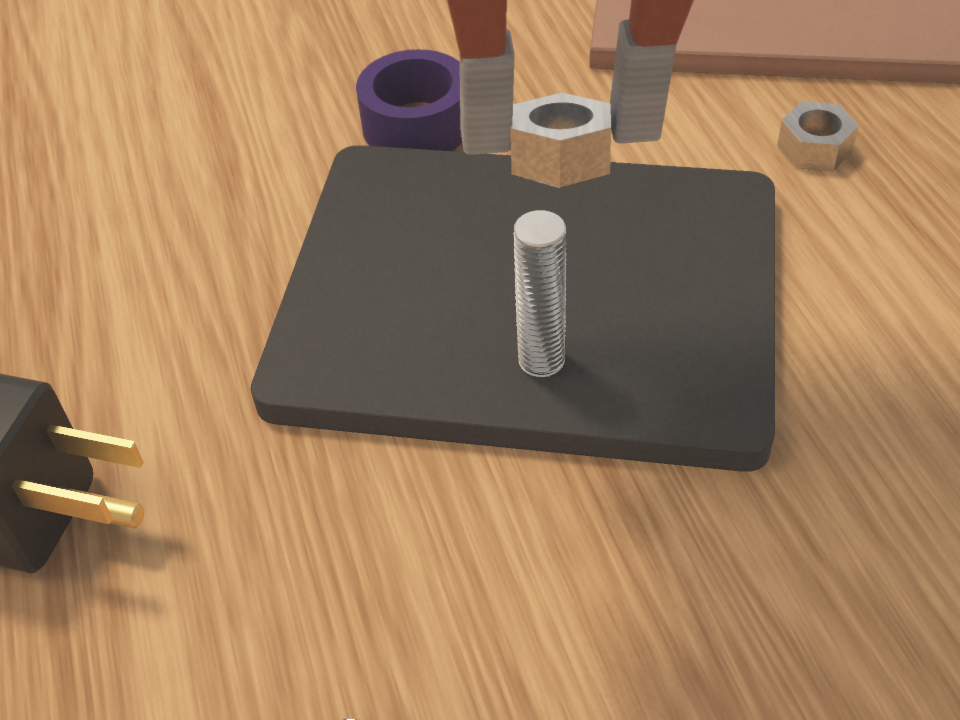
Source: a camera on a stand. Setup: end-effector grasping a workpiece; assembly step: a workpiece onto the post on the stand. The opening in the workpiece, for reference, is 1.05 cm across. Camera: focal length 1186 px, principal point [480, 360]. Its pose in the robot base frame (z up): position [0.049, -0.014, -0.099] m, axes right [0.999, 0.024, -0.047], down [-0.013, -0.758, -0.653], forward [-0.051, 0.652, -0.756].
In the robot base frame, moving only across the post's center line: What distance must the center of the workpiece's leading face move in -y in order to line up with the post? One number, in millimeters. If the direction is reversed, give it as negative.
-7.7
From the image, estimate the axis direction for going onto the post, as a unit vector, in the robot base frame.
[0.00, 0.00, -1.00]
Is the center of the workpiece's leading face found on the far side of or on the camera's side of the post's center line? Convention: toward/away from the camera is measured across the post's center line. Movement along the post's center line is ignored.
Camera's side
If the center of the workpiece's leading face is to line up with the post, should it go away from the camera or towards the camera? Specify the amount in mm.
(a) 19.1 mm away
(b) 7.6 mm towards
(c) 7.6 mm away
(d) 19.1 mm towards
c
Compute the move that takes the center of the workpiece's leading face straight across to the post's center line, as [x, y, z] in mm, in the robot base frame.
[-3.7, 7.7, 0.0]
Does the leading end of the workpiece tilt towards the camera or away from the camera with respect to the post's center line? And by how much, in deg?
Towards, 14°
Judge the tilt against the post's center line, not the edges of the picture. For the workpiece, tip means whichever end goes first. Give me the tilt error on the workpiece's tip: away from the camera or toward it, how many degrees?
Toward the camera, 14°
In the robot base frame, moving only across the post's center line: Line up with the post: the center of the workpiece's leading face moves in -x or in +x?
-x
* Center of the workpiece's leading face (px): [561, 163]
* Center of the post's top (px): [539, 226]
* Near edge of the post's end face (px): [539, 244]
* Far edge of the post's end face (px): [539, 209]
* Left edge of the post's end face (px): [513, 227]
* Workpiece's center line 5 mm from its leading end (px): [561, 135]
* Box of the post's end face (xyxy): [513, 209, 565, 244]
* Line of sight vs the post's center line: 47°
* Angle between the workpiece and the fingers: 19°
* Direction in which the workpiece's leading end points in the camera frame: [0.04, 0.81, 0.58]
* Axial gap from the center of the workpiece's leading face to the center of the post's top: 21.4 mm
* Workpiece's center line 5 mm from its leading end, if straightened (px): [561, 139]
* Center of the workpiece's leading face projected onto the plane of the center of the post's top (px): [560, 255]
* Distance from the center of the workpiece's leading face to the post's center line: 8.5 mm
